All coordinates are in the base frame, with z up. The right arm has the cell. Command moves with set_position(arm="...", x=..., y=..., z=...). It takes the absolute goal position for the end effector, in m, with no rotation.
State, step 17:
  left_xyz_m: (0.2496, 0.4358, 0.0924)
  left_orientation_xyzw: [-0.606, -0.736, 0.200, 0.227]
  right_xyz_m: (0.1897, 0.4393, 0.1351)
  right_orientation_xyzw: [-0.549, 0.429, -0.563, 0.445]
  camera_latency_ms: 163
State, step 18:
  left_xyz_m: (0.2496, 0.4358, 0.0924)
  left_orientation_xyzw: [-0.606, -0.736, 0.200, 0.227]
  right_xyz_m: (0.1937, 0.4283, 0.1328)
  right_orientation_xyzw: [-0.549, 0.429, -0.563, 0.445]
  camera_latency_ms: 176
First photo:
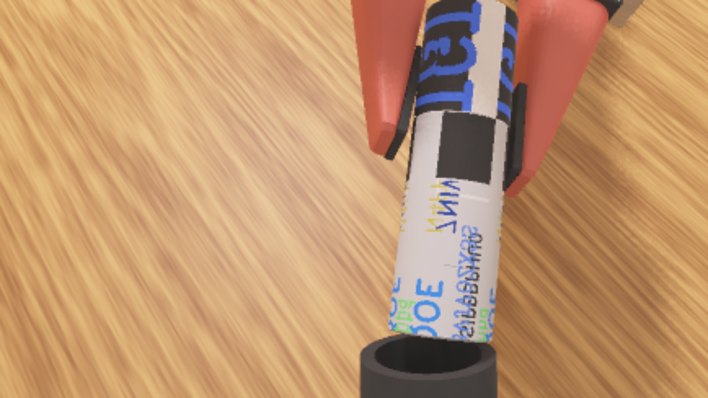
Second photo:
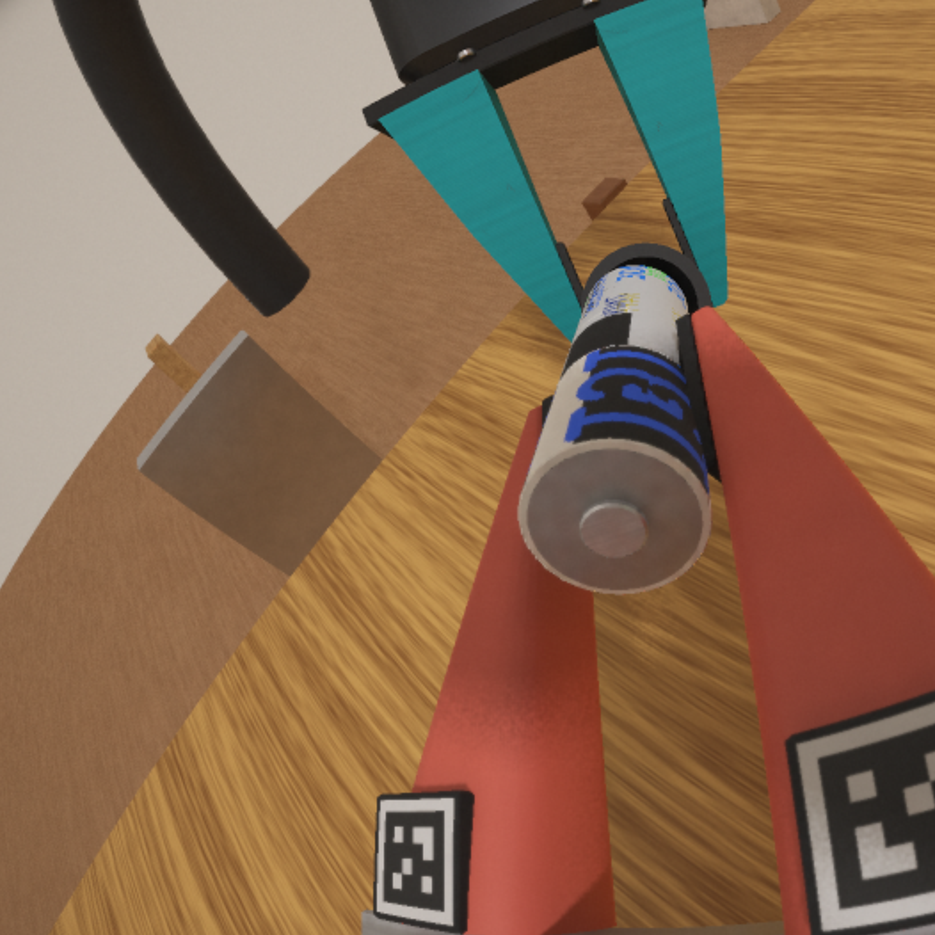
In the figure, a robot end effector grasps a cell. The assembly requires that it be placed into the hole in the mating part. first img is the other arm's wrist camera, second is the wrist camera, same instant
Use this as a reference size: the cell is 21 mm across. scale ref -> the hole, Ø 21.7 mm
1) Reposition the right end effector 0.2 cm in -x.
set_position(arm="right", x=0.1917, y=0.4283, z=0.1328)
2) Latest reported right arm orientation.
[-0.549, 0.429, -0.563, 0.445]
